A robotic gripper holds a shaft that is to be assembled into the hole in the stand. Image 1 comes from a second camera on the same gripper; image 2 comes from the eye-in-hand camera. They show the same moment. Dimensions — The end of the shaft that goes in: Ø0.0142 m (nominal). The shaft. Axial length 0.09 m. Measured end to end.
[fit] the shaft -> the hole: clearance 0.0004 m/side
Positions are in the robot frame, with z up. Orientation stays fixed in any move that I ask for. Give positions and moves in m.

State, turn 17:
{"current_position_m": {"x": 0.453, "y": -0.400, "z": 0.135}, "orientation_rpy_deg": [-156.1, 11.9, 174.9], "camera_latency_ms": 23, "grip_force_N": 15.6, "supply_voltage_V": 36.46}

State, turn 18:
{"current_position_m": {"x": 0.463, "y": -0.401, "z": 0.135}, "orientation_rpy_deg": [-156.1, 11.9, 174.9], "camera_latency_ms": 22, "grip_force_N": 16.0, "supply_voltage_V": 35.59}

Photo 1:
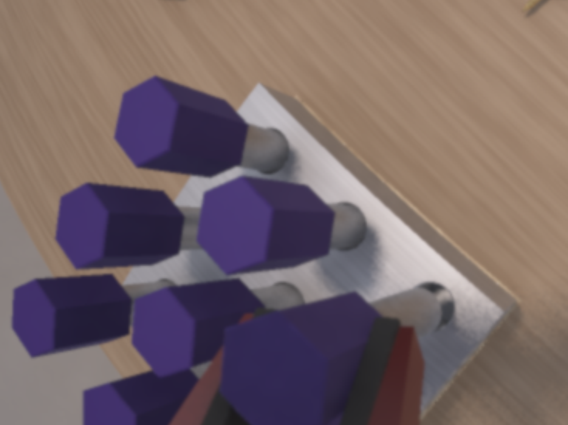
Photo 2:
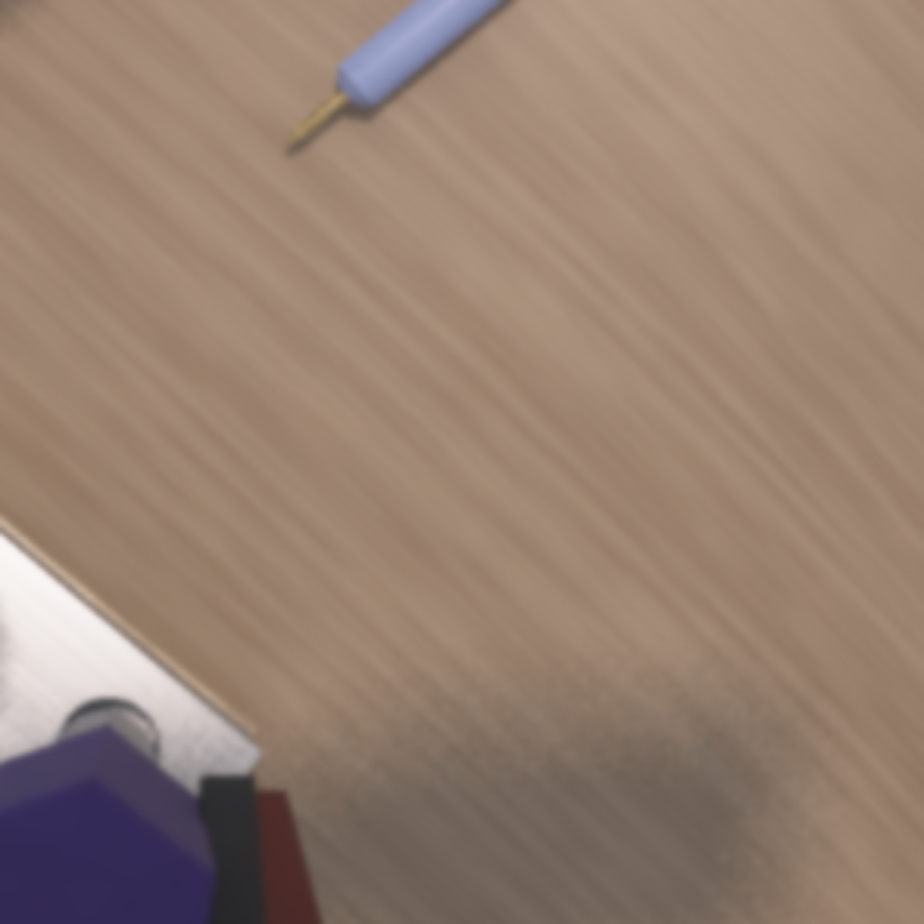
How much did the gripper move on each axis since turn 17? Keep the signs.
{"x": 0.010, "y": -0.001, "z": 0.000}
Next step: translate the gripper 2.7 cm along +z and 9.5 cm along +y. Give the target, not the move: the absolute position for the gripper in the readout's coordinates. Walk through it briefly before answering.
Now at {"x": 0.463, "y": -0.401, "z": 0.135}
Move by {"x": 0.000, "y": 0.095, "z": 0.027}
x: 0.463 + 0.000 = 0.463
y: -0.401 + 0.095 = -0.306
z: 0.135 + 0.027 = 0.162
So: {"x": 0.463, "y": -0.306, "z": 0.162}
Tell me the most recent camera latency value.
22 ms
